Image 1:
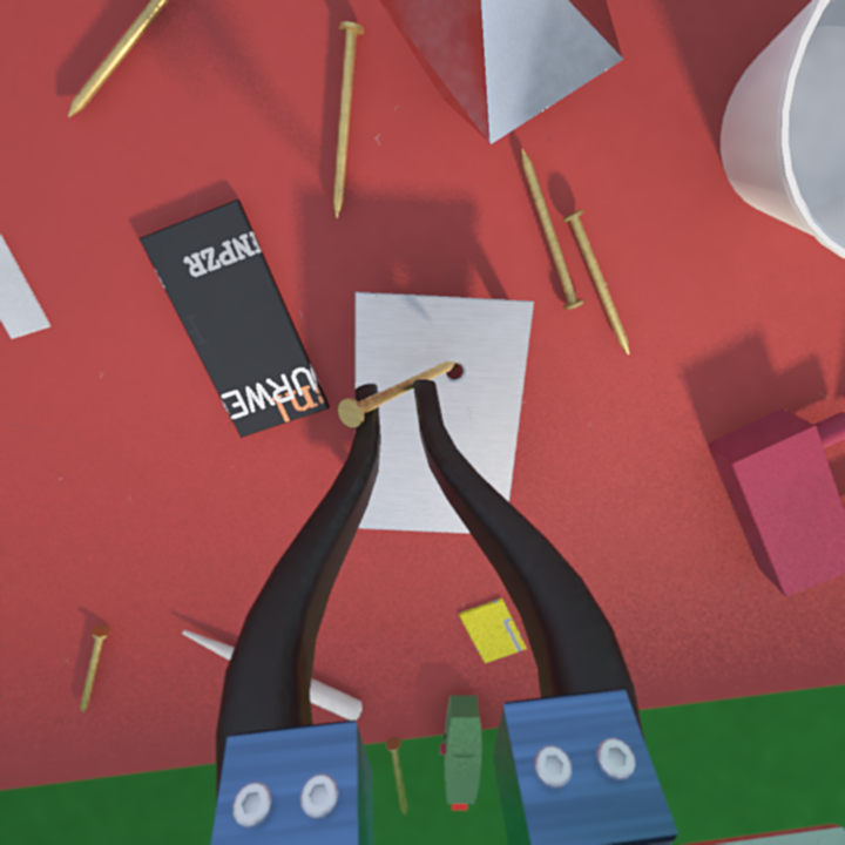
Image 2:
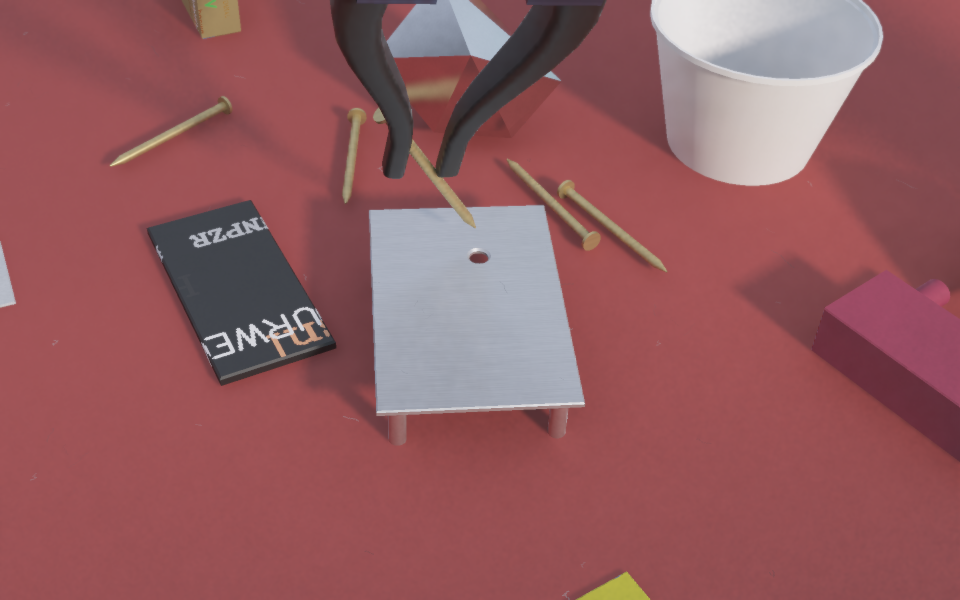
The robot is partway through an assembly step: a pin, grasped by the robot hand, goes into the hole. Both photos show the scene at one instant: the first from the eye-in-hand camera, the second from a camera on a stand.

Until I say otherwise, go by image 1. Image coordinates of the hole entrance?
(454, 372)
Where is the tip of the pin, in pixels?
(454, 362)
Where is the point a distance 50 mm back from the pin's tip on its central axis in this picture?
(351, 412)
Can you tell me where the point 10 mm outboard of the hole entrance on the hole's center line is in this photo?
(456, 381)
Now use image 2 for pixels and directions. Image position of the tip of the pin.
(475, 227)
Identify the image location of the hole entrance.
(478, 255)
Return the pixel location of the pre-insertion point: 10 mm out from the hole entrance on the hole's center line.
(480, 229)
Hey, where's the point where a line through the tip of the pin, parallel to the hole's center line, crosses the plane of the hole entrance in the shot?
(474, 245)
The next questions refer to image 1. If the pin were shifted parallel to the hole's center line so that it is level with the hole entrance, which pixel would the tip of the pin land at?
(453, 357)
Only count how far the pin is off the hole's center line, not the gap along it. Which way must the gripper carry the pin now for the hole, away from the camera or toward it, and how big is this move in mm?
Away from the camera, 4.9 mm.
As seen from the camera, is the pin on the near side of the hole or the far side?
near
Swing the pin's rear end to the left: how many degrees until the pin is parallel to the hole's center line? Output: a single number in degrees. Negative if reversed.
-31
